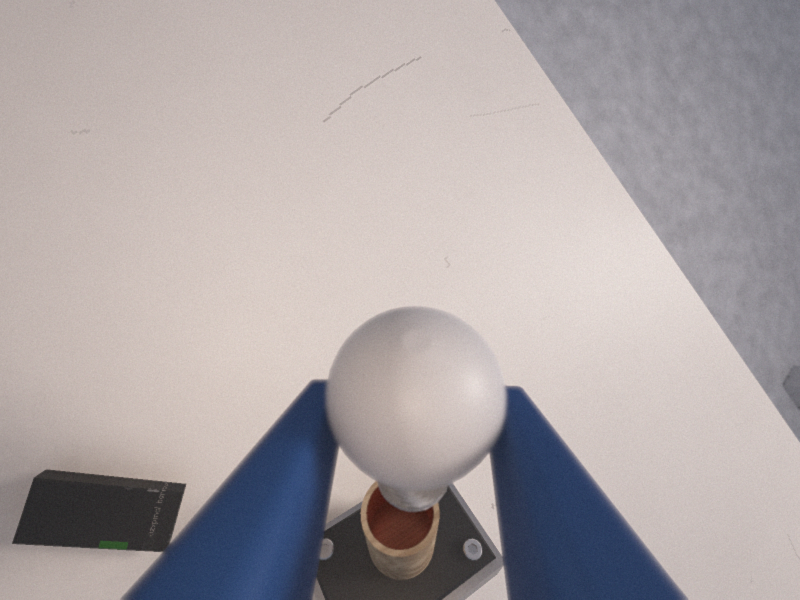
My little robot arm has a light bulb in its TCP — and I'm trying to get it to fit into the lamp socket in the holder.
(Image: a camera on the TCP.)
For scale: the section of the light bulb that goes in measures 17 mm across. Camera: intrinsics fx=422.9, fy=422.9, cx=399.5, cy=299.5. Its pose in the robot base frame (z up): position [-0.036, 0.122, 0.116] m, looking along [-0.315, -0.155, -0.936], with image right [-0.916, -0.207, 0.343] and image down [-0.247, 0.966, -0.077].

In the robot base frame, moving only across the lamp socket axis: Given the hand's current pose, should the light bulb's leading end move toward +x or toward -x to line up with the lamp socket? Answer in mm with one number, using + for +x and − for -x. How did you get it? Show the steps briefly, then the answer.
Move to the right ≈ -3.1 mm, along [-0.91, -0.21, 0.35]
Move away from the viewer ≈ -0.5 mm, along [-0.03, -0.81, -0.58]
x: -3.1 × -0.91 + -0.5 × -0.03 = 2.8 mm
Final answer: 2.8
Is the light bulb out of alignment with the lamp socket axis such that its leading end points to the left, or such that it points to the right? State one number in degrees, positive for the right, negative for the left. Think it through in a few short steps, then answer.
Leading end at (412, 474)
50 mm back along its center line: (417, 342)
If it were straight, that would be at (415, 341)
The difference has a component of 2.0 px to the right
At about 6.99 px/mm, that's 2.0 / 6.99 = 0.3 mm
Its back end leans asin(0.3 / 50) = 0° that way
Final answer: 0
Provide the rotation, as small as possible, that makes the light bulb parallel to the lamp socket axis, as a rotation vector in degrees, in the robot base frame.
[0, 0, 0]
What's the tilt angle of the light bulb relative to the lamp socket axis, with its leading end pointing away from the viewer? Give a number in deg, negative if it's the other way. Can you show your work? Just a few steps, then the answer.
If it were straight, the light bulb would be seen about 21° from end-on
It's seen about 20° from end-on
Its back end leans 21 - 20 = 1° toward the viewer, so its leading end points away from the viewer
Final answer: 1
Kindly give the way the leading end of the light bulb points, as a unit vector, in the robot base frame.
[-0.41, 0.54, -0.74]
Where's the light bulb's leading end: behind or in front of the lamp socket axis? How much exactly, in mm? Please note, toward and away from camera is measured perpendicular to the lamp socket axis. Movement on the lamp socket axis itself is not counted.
0.5 mm behind
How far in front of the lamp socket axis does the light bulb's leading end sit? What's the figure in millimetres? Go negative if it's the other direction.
-0.5
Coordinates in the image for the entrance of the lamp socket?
(400, 511)
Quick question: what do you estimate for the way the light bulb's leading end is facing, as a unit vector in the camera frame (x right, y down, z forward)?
[0.01, 0.68, 0.73]
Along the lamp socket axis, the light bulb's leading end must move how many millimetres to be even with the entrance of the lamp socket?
25.6 mm
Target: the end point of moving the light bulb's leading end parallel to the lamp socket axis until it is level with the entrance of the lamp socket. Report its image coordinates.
(411, 509)
